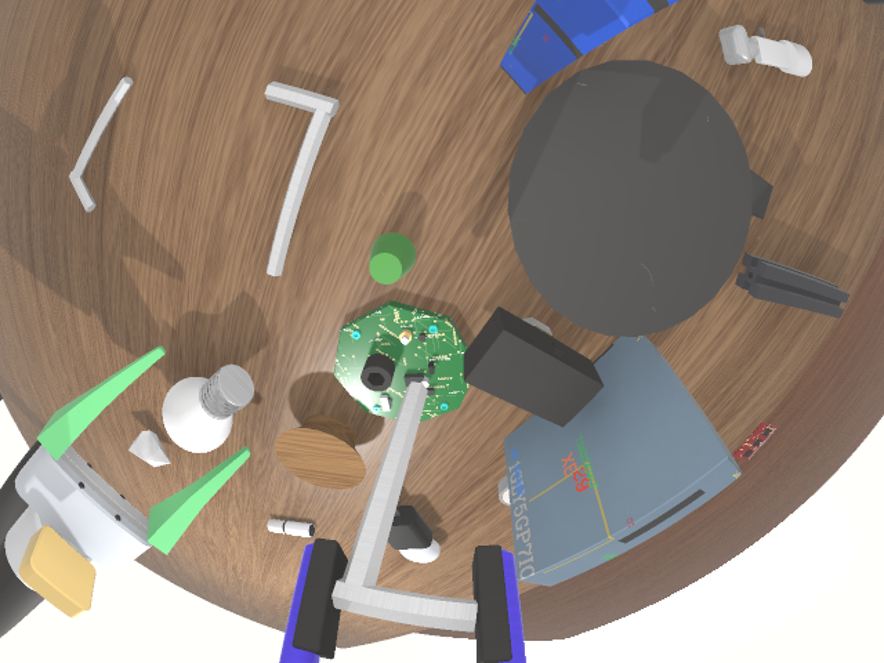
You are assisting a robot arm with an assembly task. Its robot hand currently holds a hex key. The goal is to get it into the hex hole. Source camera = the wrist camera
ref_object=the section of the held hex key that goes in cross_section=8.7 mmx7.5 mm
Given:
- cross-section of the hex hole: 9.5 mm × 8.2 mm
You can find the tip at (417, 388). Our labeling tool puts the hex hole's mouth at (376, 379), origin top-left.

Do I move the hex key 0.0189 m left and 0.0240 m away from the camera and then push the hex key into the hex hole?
Not yet. Tilt the hex key's rear end 5 degrees right, pivoting on its tip. Turn it 6 degrees counterclockwise, as seen from its rear end. Then make that move, and slide it straight in.

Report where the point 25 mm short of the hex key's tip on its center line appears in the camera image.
(403, 433)

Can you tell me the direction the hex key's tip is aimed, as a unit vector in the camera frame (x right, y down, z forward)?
[0.14, -0.49, 0.86]

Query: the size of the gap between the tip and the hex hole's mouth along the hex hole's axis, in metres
0.0281 m

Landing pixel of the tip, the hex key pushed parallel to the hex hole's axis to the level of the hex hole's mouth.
(423, 350)

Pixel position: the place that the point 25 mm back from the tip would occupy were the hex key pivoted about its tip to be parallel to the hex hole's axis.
(410, 434)
